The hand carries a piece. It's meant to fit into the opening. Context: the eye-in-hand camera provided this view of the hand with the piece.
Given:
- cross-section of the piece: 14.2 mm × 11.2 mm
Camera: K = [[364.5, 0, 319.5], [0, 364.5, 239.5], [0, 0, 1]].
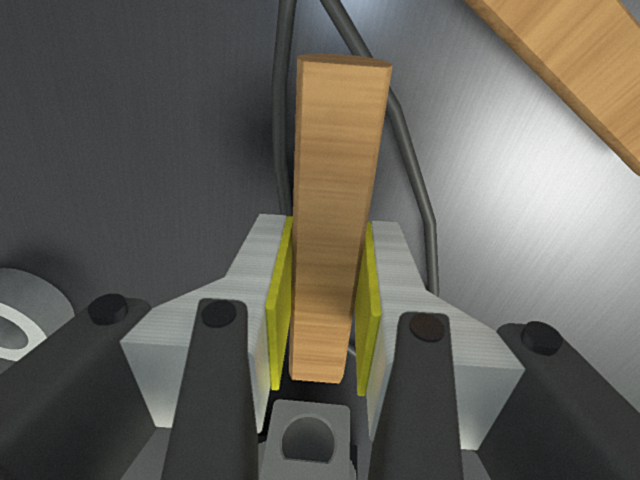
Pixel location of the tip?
[316, 367]

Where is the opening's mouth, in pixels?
[308, 441]

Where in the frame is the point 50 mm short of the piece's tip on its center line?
[332, 192]

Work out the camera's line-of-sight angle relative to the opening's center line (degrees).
26°

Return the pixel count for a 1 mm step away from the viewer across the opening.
3.4

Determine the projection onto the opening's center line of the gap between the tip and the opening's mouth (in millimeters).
33 mm

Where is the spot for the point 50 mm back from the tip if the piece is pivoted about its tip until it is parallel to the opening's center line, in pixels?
[325, 196]

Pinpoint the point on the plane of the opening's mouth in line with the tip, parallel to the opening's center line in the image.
[313, 432]

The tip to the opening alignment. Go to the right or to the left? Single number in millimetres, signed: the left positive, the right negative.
+1

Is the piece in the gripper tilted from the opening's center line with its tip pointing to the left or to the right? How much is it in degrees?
Left, 1°

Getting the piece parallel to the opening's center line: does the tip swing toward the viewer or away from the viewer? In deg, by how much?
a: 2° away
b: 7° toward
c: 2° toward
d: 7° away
a

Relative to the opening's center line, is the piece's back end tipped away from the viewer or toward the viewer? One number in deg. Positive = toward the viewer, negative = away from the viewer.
-2

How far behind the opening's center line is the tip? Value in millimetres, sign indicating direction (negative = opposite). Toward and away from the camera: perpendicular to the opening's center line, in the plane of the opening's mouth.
+3

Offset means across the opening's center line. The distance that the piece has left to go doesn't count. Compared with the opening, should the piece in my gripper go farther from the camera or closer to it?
It should go closer to the camera.
